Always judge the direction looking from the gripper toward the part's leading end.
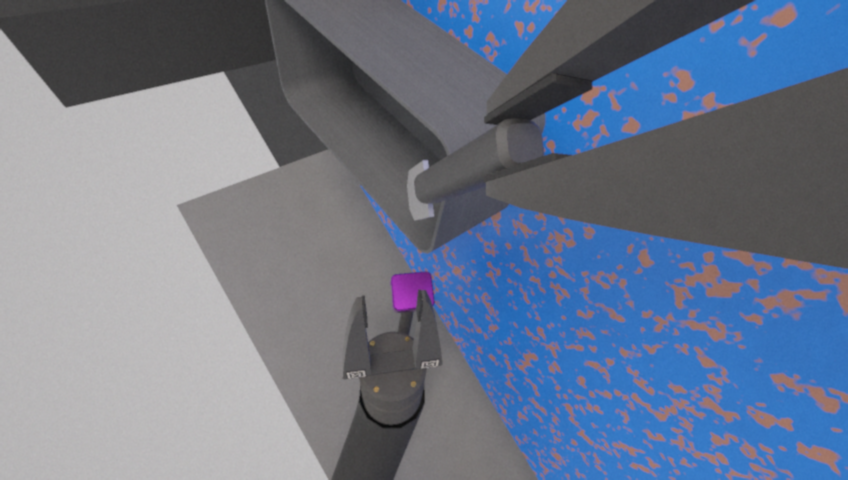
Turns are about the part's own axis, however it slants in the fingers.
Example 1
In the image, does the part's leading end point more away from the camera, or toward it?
away
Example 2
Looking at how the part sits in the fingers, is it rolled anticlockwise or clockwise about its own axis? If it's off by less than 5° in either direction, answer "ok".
anticlockwise
